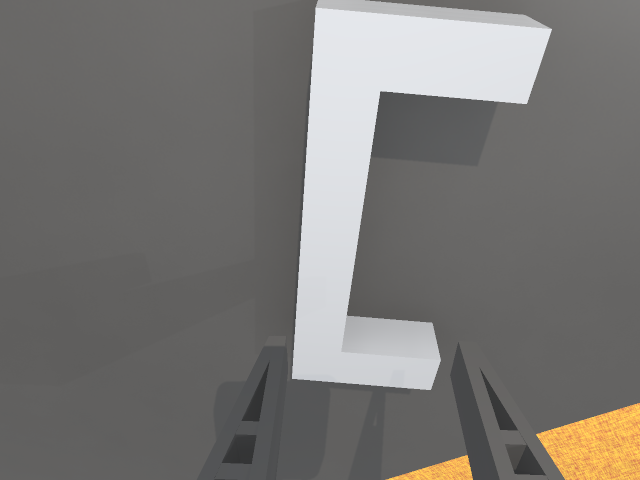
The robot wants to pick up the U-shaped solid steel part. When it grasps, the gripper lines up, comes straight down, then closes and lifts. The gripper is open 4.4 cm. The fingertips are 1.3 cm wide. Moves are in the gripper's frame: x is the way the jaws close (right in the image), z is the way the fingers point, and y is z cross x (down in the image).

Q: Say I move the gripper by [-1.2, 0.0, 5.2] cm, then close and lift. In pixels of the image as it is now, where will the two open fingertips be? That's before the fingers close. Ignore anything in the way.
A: [267, 239] and [390, 242]

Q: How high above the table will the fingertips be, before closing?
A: 1.1 cm

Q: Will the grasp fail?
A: No

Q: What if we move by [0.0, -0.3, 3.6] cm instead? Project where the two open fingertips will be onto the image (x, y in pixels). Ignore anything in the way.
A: [297, 262] and [433, 265]

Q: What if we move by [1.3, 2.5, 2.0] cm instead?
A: [334, 361] and [468, 365]
